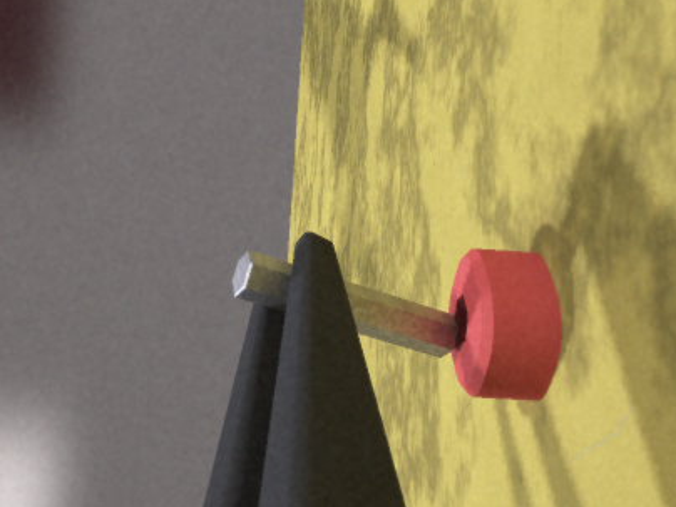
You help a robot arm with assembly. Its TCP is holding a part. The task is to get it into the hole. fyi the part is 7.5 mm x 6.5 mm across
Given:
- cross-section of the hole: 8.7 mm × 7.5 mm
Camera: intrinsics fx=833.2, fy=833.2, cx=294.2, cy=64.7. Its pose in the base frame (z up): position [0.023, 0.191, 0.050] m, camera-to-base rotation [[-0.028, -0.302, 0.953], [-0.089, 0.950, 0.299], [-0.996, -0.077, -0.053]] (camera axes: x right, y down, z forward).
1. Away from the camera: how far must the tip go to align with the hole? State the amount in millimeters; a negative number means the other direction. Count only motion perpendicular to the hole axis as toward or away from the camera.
-3.7
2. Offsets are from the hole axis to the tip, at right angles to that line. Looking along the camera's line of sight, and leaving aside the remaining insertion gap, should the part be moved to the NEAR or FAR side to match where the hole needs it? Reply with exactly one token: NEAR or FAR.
NEAR
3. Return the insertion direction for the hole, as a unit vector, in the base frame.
[0.00, 0.00, -1.00]
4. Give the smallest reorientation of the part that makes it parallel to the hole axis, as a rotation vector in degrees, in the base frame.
[-20, 9, 0]
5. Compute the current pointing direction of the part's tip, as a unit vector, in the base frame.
[0.15, 0.34, -0.93]
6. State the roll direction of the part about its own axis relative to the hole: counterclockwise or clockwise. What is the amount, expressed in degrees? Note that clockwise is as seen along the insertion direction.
12.8° counterclockwise
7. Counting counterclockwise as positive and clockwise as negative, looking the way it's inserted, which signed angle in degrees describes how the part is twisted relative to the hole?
12.8°
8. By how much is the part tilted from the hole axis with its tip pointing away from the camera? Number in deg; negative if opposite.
18.9
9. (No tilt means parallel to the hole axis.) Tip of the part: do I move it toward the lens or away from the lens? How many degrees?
Toward the lens, 18.9°
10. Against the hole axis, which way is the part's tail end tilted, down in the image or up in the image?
up
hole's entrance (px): (461, 320)
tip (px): (447, 336)
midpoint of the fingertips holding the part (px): (294, 261)
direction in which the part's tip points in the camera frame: [0.89, 0.35, 0.29]
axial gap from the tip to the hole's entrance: 1.4 mm
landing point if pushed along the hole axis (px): (455, 336)
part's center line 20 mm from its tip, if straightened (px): (330, 329)
